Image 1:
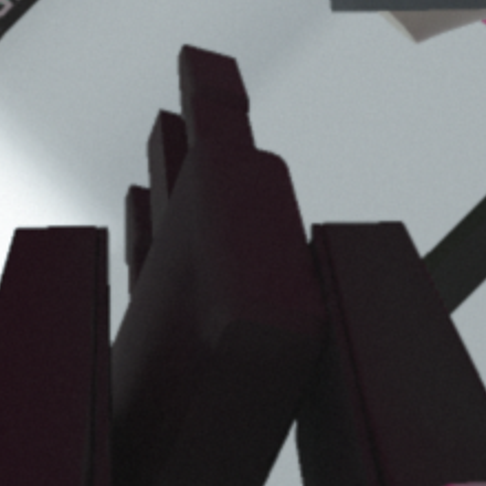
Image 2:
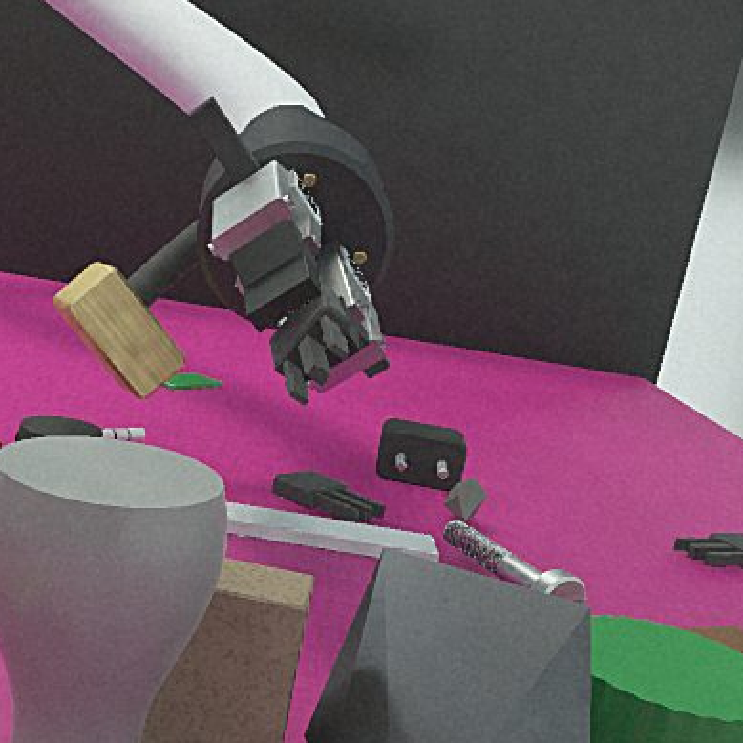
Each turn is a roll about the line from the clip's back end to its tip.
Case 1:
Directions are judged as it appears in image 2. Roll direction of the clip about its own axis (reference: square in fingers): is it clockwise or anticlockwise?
anticlockwise

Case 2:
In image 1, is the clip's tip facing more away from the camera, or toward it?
away
